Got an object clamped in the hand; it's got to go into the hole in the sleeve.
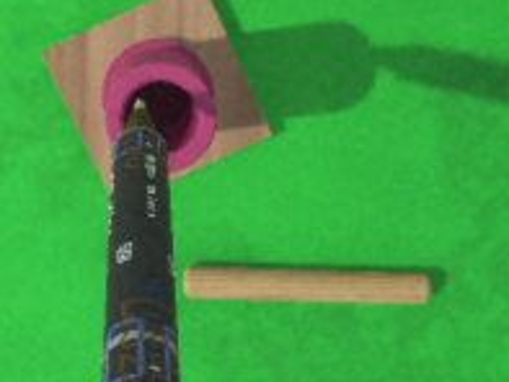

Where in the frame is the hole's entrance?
[161, 118]
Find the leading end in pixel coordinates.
[139, 101]
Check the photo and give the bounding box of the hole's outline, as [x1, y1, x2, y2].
[123, 81, 198, 155]
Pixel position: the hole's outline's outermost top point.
[161, 80]
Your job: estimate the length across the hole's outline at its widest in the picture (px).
76 px
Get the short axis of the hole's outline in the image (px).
74 px
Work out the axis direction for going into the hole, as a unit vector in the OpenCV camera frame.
[0.01, -0.24, 0.97]
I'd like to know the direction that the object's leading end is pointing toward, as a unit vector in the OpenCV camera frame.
[0.01, -0.53, 0.85]
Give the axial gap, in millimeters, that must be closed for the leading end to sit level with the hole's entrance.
Unclear from nearly end-on: about 0 to 18 mm. A look from the side would settle it.
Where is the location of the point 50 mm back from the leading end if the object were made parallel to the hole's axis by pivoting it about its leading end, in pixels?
[139, 150]
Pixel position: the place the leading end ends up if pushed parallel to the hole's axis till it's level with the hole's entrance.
[139, 98]
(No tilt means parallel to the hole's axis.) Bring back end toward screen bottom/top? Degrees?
Toward screen top, 17.6°
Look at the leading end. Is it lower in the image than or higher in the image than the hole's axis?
higher
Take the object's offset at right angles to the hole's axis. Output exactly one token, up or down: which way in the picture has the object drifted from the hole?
up
